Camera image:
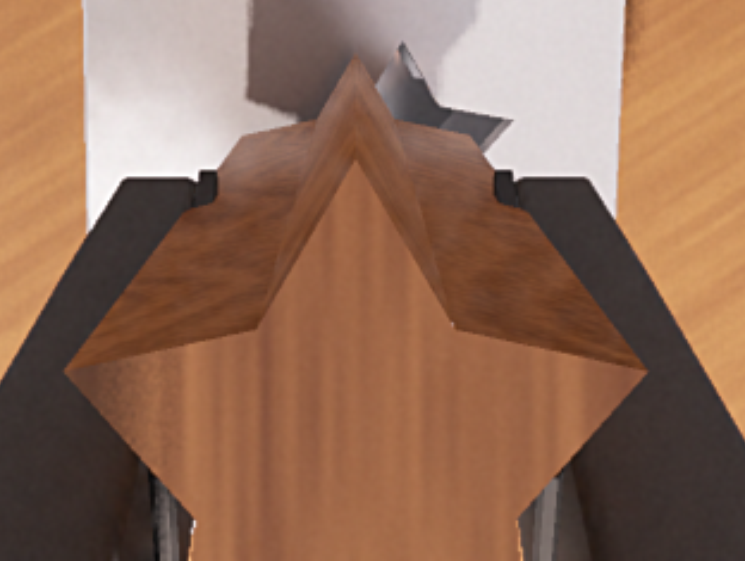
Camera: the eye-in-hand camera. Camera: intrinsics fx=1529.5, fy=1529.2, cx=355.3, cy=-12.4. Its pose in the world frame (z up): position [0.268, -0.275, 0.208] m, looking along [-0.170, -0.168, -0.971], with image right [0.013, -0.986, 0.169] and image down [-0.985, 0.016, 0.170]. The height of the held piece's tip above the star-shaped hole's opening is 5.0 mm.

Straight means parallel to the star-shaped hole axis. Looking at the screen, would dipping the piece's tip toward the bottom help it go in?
No
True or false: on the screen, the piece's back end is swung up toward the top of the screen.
True
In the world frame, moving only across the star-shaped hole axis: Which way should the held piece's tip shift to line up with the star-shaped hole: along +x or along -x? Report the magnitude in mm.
-x, 0.2 mm
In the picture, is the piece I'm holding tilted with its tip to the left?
No
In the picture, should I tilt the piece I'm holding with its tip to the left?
Yes
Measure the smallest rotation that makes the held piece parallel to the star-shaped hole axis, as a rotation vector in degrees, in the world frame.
[10, -10, 0]
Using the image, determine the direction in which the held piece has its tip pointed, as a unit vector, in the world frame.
[-0.17, -0.17, -0.97]
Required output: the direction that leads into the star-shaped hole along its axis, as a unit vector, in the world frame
[0.00, 0.00, -1.00]
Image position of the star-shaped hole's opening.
(400, 160)
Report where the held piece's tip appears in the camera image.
(355, 172)
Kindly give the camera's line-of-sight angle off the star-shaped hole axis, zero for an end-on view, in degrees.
20°
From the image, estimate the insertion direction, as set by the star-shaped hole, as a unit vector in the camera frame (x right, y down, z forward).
[-0.17, -0.17, 0.97]
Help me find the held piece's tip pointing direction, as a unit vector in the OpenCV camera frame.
[0.00, 0.00, 1.00]
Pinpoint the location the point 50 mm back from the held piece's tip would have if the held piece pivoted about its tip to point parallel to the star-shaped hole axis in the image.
(453, 338)
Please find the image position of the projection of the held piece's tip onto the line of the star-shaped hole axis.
(408, 172)
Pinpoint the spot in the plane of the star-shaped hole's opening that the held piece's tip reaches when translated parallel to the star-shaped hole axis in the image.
(348, 160)
